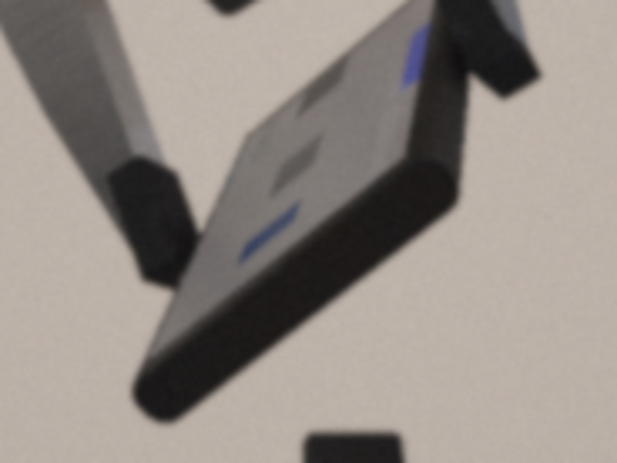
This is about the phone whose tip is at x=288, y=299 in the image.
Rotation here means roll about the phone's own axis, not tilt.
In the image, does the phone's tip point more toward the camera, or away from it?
Toward
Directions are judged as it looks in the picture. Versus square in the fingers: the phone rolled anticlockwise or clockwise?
Anticlockwise
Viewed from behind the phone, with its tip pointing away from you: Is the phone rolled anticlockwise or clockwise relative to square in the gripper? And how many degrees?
Clockwise, 8°
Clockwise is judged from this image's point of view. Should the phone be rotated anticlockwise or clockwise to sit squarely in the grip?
Clockwise
